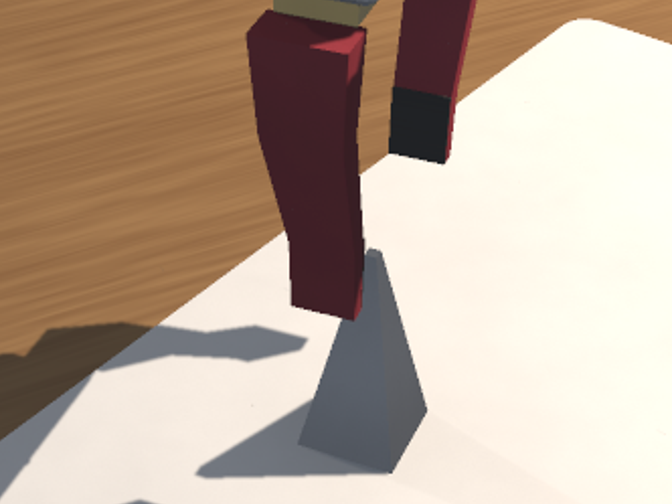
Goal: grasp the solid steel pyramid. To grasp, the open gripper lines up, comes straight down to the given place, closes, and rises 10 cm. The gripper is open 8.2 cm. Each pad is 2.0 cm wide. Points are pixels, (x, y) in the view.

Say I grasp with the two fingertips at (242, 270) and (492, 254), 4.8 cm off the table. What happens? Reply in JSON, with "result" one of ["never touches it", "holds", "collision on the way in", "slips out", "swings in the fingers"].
{"result": "never touches it"}
